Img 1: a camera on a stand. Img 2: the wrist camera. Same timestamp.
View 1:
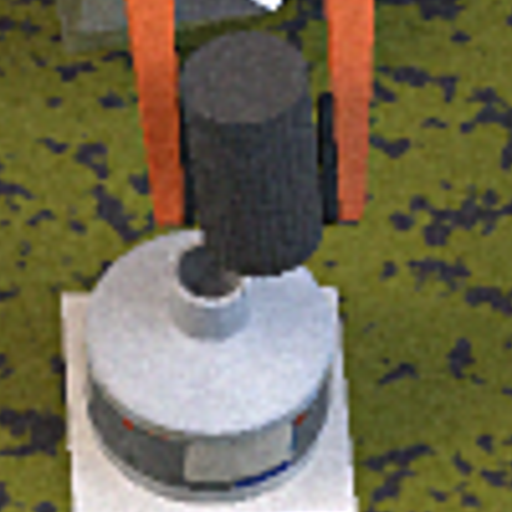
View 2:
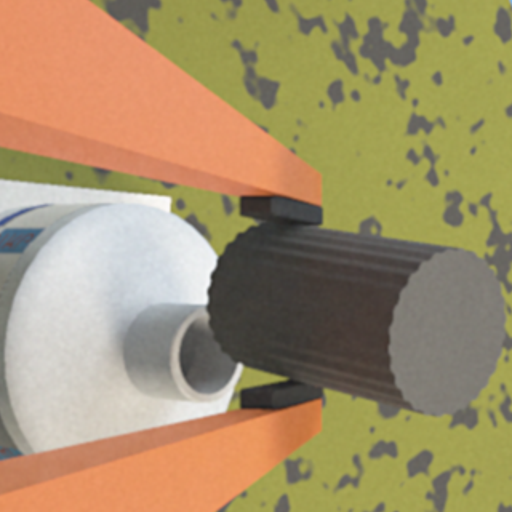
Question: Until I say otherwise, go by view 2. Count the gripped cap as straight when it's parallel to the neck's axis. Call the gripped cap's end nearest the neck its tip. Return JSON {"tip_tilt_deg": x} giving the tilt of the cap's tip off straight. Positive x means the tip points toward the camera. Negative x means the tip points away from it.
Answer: {"tip_tilt_deg": -6}
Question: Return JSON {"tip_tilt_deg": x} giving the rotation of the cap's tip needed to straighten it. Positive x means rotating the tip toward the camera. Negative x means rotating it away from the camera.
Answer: {"tip_tilt_deg": 6}
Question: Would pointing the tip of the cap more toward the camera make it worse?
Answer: No
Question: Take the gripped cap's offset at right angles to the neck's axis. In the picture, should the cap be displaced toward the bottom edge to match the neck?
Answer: Yes
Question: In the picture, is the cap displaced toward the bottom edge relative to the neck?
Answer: No
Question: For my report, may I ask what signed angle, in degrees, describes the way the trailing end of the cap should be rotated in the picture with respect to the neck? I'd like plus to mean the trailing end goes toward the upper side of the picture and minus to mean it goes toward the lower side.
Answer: +6°
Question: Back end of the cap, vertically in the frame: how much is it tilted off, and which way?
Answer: 6°, down
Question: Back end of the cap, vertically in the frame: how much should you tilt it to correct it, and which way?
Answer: 6°, up
